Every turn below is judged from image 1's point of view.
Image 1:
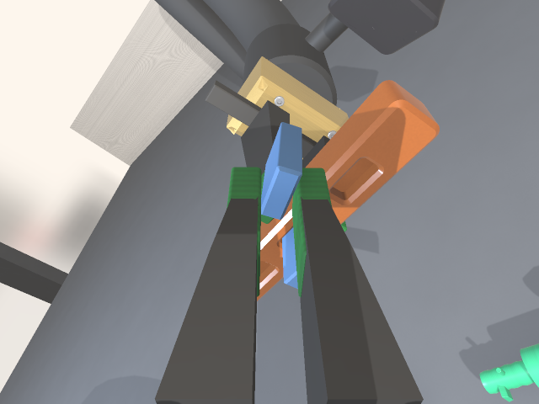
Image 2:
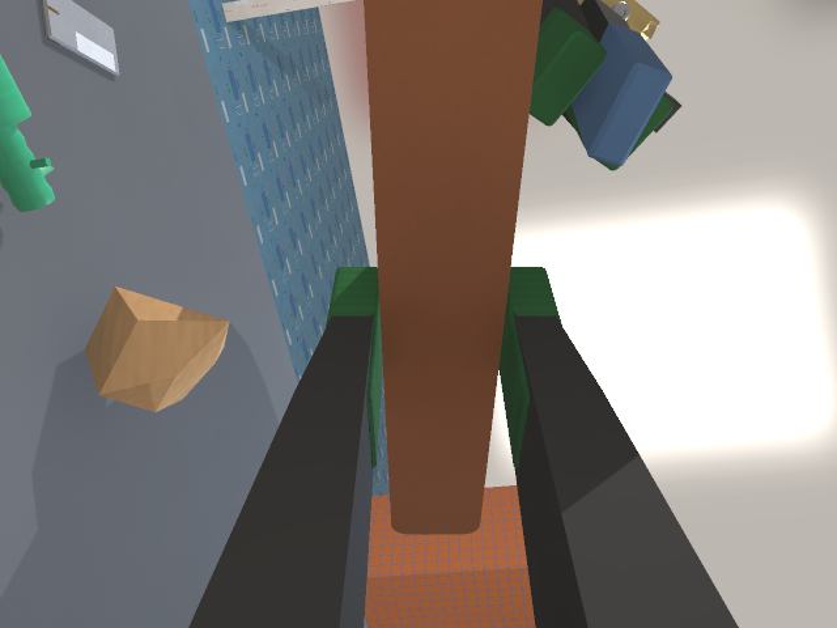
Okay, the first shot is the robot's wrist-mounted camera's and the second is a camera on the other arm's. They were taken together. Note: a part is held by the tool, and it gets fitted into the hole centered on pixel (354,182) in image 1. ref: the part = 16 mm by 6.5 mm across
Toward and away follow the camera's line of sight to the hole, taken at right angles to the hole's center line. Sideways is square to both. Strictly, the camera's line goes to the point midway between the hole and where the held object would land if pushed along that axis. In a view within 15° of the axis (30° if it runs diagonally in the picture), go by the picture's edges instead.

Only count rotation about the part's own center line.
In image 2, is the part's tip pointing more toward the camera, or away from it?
toward
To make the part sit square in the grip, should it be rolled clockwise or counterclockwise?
counterclockwise
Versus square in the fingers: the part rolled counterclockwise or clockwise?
clockwise
